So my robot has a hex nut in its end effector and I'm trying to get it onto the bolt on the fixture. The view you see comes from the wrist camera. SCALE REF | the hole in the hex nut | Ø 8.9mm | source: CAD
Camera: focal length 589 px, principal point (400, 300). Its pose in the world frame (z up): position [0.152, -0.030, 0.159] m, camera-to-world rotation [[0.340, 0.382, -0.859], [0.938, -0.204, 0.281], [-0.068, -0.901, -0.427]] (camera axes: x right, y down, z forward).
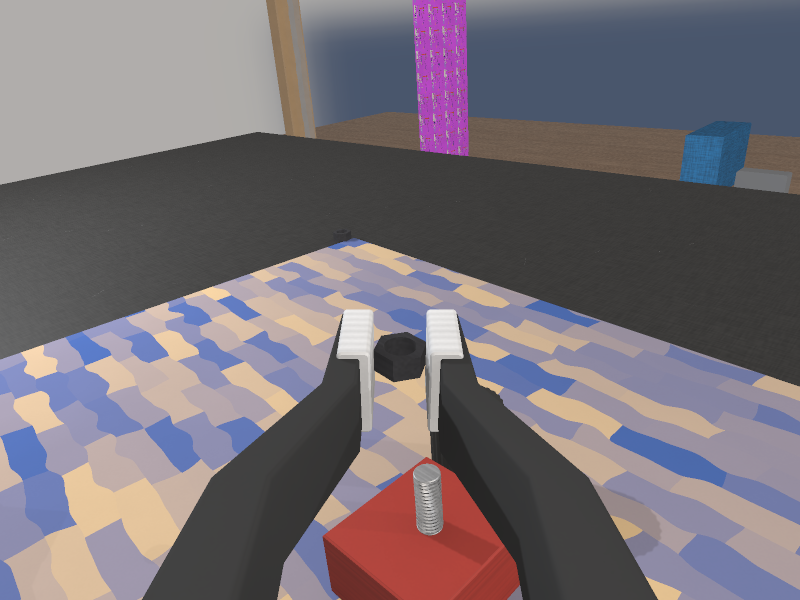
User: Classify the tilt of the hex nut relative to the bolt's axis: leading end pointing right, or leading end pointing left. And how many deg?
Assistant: Left, 3.8°
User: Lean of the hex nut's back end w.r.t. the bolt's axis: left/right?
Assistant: Right
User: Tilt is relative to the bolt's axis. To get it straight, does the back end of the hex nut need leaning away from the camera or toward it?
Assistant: Away from the camera
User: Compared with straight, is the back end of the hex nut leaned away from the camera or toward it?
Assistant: Toward the camera
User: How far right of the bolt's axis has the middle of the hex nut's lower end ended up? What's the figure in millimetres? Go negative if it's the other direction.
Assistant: -5.2
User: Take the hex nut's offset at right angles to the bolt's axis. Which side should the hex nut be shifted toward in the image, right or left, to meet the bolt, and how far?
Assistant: Right, 5.2 mm
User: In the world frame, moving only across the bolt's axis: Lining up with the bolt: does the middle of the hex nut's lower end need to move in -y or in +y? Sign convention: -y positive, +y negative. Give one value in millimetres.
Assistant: -2.1
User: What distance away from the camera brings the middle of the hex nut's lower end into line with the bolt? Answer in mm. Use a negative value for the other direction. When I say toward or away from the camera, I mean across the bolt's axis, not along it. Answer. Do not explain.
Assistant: -8.9
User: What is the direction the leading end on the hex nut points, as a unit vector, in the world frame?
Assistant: [-0.08, -0.04, -1.00]
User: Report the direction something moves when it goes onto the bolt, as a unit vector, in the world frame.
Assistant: [0.00, 0.00, -1.00]
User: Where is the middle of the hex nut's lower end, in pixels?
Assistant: (400, 367)
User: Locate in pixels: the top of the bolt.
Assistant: (426, 472)
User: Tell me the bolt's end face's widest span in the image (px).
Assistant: 27 px
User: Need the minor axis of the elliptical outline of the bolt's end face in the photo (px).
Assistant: 19 px
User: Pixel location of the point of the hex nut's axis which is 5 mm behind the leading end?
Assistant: (400, 351)
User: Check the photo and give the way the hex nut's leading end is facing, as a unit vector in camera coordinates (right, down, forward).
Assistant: [0.00, 0.87, 0.49]
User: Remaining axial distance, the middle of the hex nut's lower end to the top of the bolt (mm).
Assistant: 29.5 mm
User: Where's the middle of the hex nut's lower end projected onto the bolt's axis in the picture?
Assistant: (421, 383)
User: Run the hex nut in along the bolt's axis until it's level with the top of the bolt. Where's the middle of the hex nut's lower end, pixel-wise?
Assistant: (407, 452)
